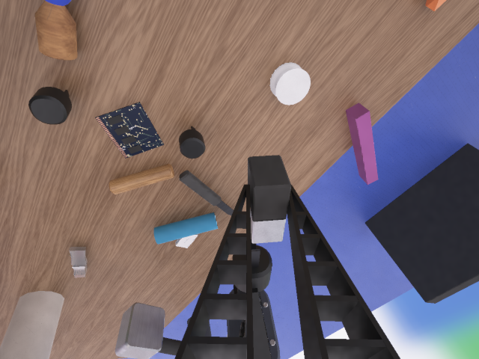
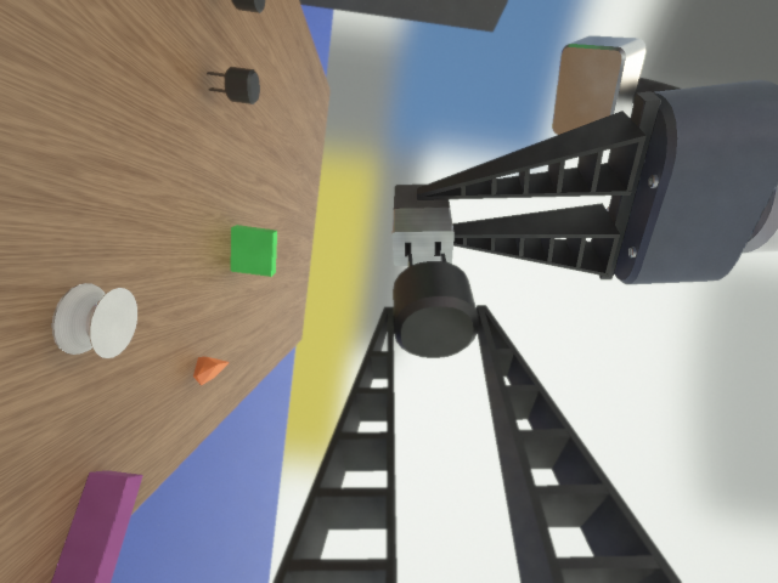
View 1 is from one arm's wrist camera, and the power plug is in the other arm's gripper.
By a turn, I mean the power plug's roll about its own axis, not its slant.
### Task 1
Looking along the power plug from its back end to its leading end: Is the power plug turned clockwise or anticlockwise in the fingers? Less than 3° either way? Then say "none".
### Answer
none
